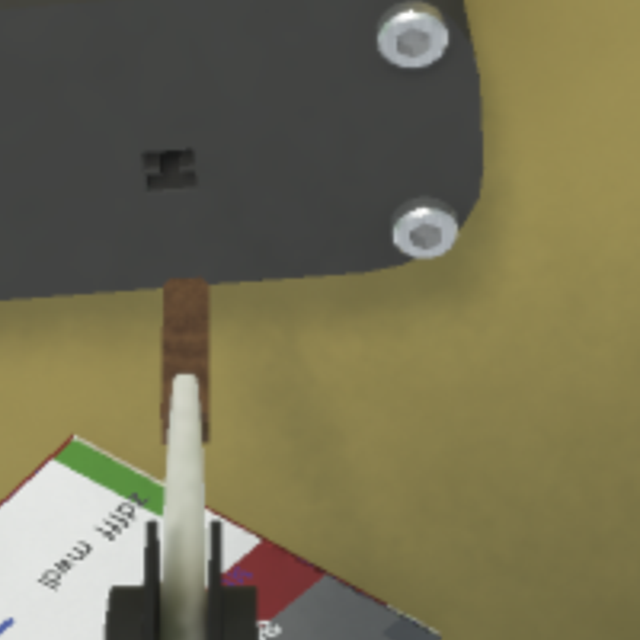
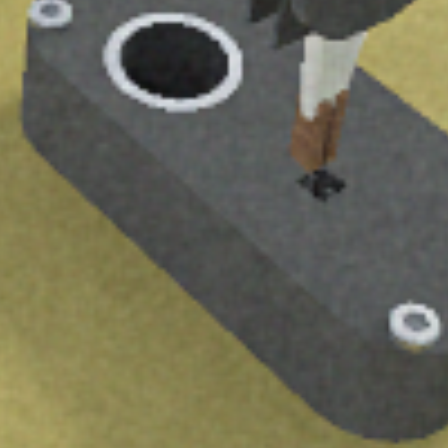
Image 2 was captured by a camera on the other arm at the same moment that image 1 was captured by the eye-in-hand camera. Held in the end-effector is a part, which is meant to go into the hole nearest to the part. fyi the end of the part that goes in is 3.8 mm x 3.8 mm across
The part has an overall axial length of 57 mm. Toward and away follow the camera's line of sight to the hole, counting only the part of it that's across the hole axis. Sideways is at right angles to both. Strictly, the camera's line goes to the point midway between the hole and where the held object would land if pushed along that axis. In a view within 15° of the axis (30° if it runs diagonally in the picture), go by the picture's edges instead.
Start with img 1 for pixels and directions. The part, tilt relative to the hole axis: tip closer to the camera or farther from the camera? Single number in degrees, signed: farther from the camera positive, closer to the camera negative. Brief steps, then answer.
If it were straight, the part would be seen about 46° from end-on
It's seen about 50° from end-on
Its tail end leans 50 - 46 = 4° farther from the camera, so its tip points closer to the camera
Final answer: -4

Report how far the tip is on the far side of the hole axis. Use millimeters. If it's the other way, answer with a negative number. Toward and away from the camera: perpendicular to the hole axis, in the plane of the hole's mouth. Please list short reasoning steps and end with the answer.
Img 1: tip at [186, 288], hole at [170, 171]
Img 2: tip at [310, 162], hole at [322, 183]
Let g be the gap along the axis, d the offset away from img 1's camera, and s the offset to the right in img 1
s ≈ 1.7 mm
In img 1 it looks 9.3 mm out along the axis: 0.68 g + 0.74 d - 0.01 s = 9.3
In img 2 it looks 2.0 mm out along the axis: 0.67 g - 0.56 d - 0.48 s = 2.0
Solving: g = 8.3 mm, d = 4.9 mm
Final answer: 4.9

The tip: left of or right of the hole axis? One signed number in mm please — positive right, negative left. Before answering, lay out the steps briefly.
Tip at [186, 288], hole at [170, 171]
Gap along the axis ≈ 8.3 mm
Pushed straight in, it lands at [187, 215]
Its miss has a component of 18.9 px right
Scale that way ≈ 11.44 px/mm
Offset = 18.9 / 11.44 = 1.7 mm
Final answer: 1.7

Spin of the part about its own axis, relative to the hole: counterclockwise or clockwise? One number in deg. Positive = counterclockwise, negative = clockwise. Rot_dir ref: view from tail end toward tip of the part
-6
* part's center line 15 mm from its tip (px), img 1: [185, 450]
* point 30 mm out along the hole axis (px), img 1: [159, 471]
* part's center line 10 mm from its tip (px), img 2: [321, 107]
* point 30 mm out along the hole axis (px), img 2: [370, 7]
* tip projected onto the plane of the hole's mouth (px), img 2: [298, 207]

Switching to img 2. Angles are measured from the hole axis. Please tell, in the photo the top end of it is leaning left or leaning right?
left
